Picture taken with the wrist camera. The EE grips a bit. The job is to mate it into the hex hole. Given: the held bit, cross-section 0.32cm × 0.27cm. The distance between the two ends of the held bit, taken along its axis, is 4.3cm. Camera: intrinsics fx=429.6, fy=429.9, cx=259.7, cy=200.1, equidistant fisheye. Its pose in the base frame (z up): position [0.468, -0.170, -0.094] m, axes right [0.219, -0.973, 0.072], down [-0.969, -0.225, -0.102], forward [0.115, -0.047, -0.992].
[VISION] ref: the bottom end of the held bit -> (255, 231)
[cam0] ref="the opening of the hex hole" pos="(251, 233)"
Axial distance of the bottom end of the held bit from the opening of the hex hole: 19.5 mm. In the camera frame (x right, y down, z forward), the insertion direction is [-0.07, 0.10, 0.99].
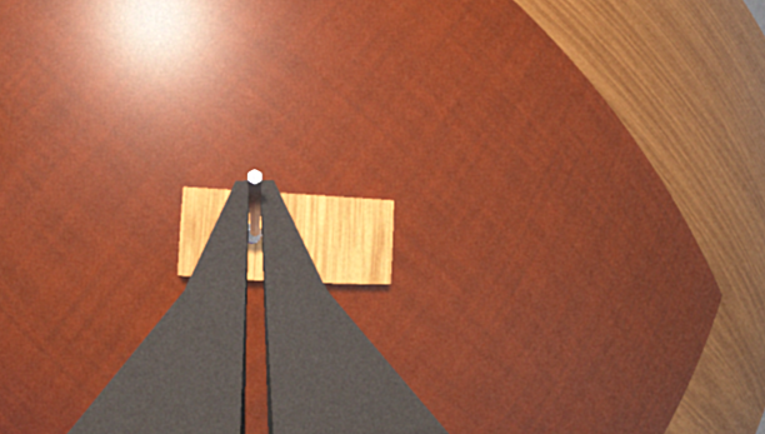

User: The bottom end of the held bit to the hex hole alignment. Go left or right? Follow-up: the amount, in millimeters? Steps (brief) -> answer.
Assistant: Tip at (255, 231), hex hole at (251, 233)
Gap along the axis ≈ 19.5 mm
Pushed straight in, it lands at (251, 233)
Its miss has a component of 0.3 px left
Scale that way ≈ 2.97 px/mm
Offset = 0.3 / 2.97 = 0.1 mm
Answer: right, 0.1 mm

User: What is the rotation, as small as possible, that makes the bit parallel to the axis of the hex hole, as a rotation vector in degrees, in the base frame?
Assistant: [6, -12, 0]

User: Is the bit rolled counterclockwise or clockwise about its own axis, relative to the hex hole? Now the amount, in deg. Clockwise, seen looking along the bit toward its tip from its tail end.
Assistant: Hard to tell from this view: somewhere between 9° clockwise and 23° counterclockwise. I'd look again from closer, or from another side.

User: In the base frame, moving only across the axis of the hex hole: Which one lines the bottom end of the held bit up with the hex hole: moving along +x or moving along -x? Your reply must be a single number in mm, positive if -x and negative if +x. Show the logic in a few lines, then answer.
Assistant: Move right ≈ 0.1 mm, along [0.22, -0.98, 0.00]
Move toward the bottom of the picture ≈ 0.0 mm, along [-0.98, -0.22, 0.00]
x: 0.1 × 0.22 + 0.0 × -0.98 = 0.0 mm
Answer: 0.0

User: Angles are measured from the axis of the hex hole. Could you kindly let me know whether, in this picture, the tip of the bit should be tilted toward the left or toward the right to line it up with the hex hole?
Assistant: The tip should be tilted toward the left.

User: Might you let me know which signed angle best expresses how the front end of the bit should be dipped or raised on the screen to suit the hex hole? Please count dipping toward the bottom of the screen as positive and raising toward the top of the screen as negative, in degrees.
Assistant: -13°

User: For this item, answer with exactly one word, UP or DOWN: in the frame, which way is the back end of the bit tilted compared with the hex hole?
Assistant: UP

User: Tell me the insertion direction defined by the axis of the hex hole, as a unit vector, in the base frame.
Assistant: [0.00, 0.00, -1.00]

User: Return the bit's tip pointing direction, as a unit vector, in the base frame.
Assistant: [-0.20, -0.11, -0.97]
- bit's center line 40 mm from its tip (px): (254, 182)
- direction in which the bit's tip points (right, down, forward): [-0.01, 0.32, 0.95]
